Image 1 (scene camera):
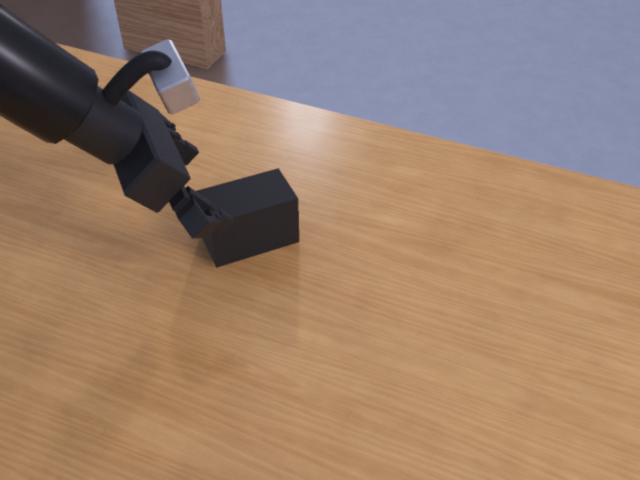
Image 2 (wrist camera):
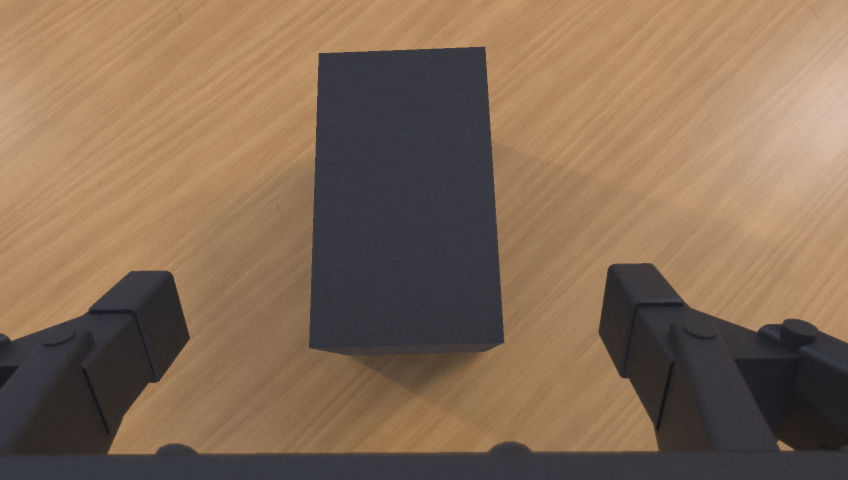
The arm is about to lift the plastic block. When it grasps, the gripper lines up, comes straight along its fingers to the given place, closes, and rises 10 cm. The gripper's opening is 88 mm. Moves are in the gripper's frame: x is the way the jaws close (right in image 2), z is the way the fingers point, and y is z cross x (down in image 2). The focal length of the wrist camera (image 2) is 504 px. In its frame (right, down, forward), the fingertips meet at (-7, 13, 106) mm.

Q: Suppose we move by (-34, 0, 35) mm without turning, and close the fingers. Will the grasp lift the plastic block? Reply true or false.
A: false

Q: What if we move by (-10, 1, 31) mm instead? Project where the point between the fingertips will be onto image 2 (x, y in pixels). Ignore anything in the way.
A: (361, 245)
